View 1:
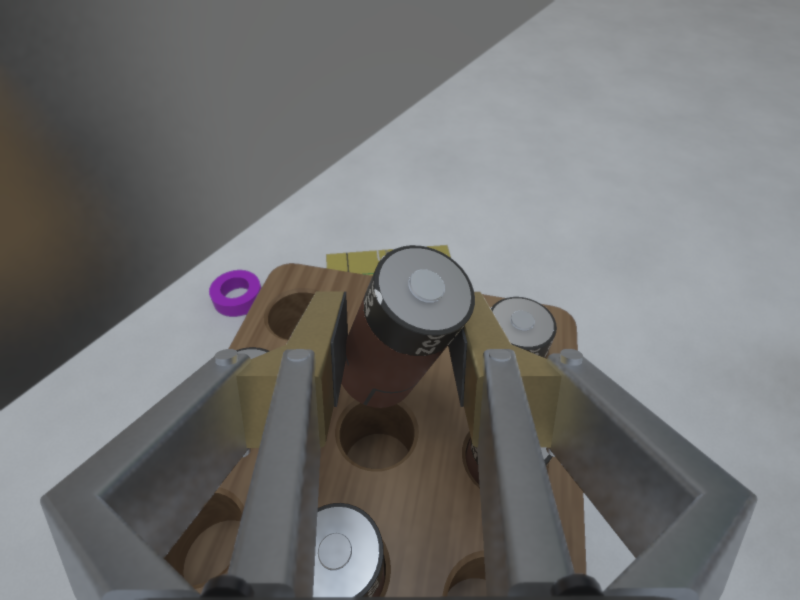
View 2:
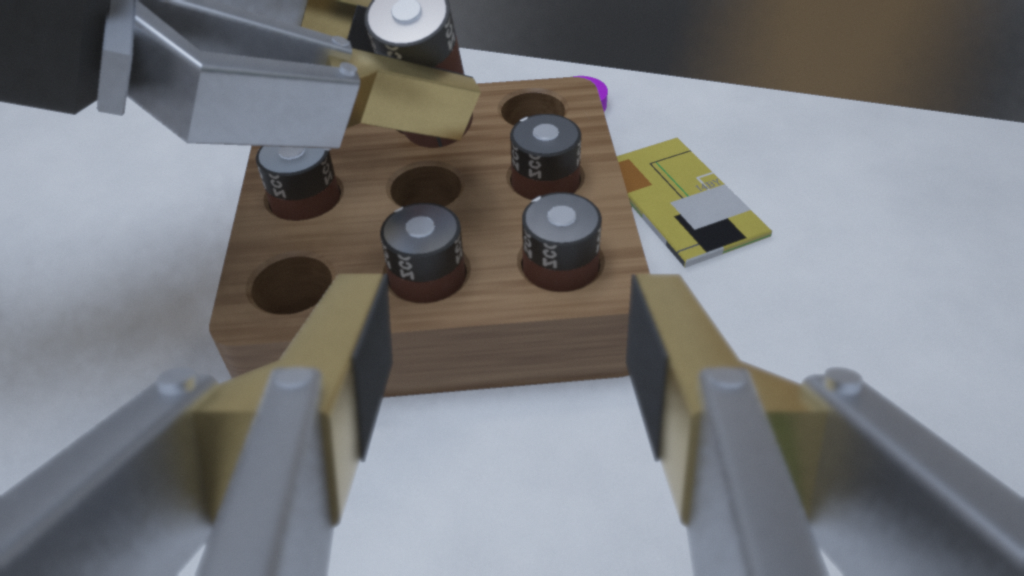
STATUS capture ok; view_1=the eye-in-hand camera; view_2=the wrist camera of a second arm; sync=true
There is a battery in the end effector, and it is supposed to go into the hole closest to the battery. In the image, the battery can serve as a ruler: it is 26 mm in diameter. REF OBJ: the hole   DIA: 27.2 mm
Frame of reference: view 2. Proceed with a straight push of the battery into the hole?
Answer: No. Swing the battery's rear end 6.3° right and 16.2° farther from the camera, pivoting on its bottom. Shift the battery 7.2 mm left and 0.8 mm closer to the camera. Then push it straight in.
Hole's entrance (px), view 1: [377, 430]
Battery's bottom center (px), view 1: [376, 369]
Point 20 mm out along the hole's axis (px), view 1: [375, 402]
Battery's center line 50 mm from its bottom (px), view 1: [425, 287]
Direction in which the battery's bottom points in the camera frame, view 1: [-0.28, 0.52, 0.81]
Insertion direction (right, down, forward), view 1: [-0.02, 0.66, 0.75]
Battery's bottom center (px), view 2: [437, 118]
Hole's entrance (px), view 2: [425, 185]
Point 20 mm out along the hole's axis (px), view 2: [419, 141]
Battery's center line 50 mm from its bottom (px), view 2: [406, 12]
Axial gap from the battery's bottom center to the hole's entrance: 28.5 mm
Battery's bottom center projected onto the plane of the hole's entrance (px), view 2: [444, 181]
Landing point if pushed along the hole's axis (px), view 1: [378, 412]
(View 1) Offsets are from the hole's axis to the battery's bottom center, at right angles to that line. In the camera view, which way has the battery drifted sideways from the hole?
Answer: To the right
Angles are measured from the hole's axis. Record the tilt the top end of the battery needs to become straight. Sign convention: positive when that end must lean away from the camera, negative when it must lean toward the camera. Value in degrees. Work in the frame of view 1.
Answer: 9.8°
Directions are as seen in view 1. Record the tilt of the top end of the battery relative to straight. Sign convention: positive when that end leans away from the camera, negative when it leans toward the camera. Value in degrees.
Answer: -9.8°
